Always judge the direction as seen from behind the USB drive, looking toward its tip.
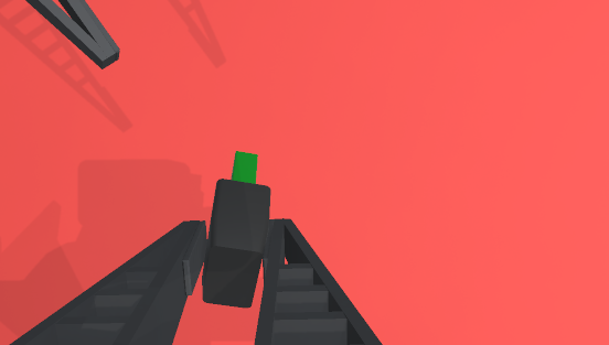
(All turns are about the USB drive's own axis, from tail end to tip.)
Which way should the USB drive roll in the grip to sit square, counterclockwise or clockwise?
counterclockwise
